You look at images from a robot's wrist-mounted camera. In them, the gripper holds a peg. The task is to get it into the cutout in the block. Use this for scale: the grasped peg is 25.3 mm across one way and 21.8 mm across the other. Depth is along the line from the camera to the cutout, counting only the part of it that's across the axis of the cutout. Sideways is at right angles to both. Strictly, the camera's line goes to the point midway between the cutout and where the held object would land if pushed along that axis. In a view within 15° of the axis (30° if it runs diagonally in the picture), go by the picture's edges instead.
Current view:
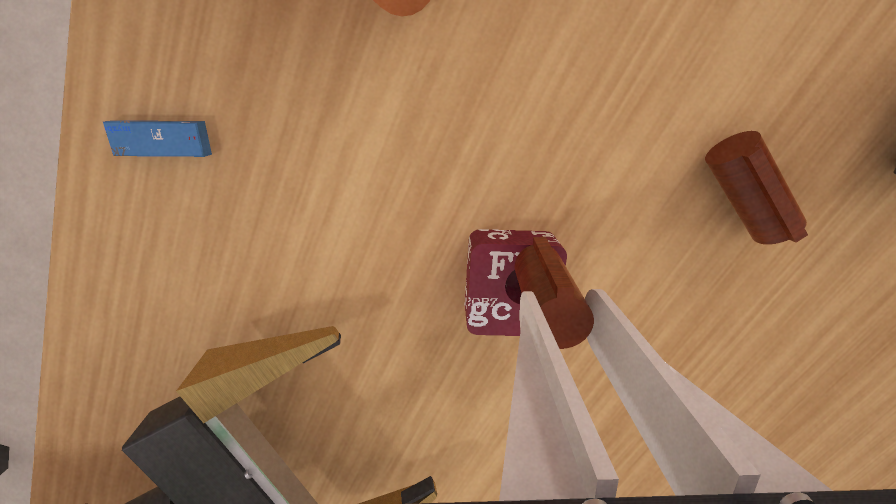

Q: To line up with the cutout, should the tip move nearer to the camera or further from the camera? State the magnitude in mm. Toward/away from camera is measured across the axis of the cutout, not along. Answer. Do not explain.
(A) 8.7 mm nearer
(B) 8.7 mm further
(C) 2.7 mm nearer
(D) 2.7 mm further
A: B
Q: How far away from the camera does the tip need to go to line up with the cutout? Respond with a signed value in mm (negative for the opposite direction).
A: 8.7
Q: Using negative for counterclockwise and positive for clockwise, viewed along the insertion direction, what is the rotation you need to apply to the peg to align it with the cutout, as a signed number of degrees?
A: +4°
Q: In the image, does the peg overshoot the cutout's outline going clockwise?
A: No.
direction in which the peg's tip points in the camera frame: [0.04, -0.39, 0.92]
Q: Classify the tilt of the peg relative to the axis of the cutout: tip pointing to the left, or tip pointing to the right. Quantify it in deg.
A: 2° right
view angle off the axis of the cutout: 30°
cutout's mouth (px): [527, 285]
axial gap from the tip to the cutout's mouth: 1.6 mm
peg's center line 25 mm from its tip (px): [548, 289]
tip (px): [537, 265]
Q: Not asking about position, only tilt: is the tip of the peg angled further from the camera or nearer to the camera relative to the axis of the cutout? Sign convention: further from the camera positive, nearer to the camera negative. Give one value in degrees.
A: 1
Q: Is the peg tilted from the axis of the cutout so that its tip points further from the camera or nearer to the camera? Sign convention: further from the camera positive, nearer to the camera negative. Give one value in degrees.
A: 1
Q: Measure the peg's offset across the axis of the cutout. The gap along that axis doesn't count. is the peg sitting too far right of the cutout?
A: yes
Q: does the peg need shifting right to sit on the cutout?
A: no
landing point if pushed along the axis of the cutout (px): [536, 263]
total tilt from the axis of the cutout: 3°
